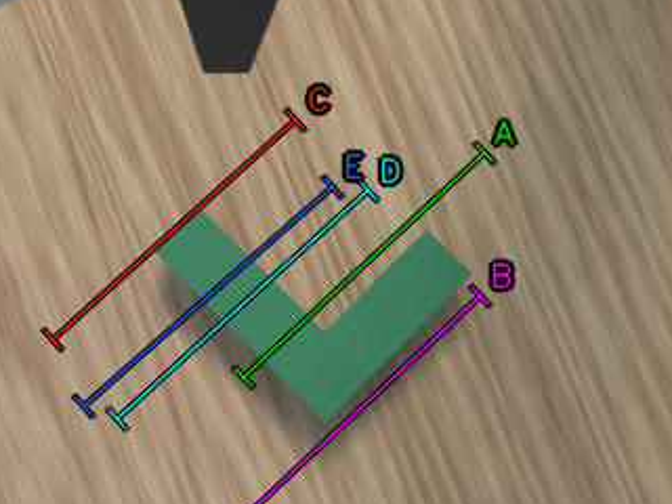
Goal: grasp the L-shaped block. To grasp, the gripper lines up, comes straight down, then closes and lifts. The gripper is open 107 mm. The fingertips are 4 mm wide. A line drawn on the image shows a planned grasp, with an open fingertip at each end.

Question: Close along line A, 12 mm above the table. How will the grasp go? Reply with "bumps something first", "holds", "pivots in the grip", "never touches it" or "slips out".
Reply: holds
